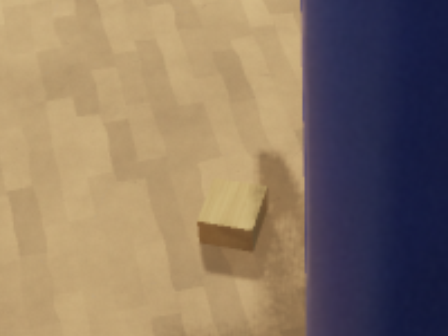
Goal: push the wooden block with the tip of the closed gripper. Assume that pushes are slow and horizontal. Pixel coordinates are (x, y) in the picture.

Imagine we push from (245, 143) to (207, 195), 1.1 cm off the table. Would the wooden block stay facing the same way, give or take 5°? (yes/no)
no
